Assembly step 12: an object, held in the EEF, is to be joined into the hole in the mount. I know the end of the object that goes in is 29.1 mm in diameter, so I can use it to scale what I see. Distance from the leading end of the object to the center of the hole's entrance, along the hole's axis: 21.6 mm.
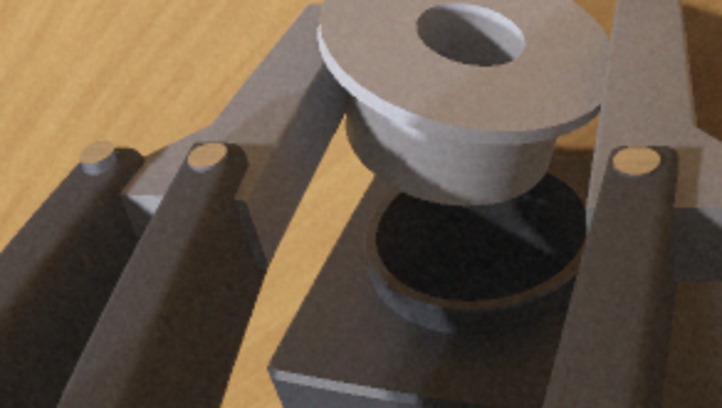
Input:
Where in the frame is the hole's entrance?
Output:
(480, 225)
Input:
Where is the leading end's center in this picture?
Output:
(449, 132)
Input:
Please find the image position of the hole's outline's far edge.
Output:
(470, 163)
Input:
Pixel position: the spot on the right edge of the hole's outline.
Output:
(585, 210)
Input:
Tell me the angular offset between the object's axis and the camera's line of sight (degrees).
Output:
51.9 degrees
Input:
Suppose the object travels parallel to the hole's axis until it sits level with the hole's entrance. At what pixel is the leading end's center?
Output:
(467, 249)
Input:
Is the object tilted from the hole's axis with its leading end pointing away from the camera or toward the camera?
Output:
away
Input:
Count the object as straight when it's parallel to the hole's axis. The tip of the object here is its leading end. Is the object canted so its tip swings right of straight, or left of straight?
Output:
Left
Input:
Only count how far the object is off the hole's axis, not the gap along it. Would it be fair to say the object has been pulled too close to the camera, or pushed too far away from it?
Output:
pulled
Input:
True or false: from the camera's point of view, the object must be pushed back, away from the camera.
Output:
True
